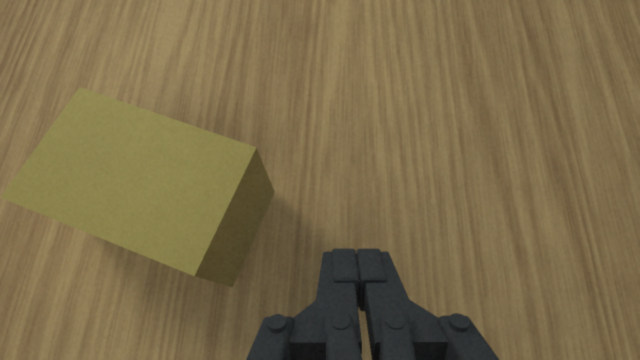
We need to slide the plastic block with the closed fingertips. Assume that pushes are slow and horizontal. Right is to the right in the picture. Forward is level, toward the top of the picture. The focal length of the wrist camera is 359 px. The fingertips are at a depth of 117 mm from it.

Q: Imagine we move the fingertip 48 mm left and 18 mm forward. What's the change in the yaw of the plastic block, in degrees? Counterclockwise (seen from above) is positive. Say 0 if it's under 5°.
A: 0

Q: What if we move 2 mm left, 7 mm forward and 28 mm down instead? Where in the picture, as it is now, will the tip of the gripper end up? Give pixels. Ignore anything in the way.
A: (343, 255)

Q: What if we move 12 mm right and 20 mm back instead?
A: (395, 330)

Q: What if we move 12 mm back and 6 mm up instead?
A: (357, 302)

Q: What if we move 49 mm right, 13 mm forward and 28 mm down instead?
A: (468, 241)

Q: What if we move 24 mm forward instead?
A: (353, 195)

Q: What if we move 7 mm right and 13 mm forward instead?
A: (374, 224)
